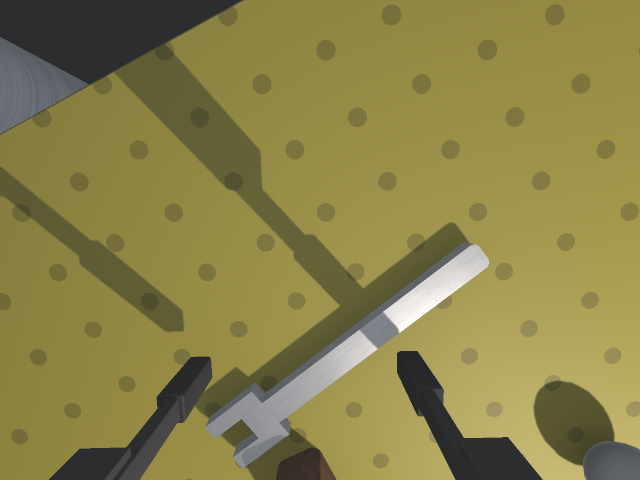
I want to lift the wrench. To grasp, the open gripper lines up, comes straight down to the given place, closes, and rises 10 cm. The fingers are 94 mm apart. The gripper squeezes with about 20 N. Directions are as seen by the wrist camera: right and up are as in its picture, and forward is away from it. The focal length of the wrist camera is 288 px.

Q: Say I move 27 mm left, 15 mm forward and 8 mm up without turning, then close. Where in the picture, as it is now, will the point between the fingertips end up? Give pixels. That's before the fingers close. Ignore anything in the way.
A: (256, 340)

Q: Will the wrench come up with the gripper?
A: No

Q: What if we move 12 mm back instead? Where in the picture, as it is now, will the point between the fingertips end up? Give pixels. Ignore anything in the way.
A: (302, 376)

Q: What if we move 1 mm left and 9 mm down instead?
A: (302, 383)

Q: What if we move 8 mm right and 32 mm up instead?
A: (320, 301)

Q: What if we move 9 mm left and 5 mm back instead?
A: (286, 369)

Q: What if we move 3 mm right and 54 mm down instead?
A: (309, 471)

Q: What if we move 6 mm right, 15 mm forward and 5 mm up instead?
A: (315, 345)

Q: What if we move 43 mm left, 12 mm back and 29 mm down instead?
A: (210, 437)
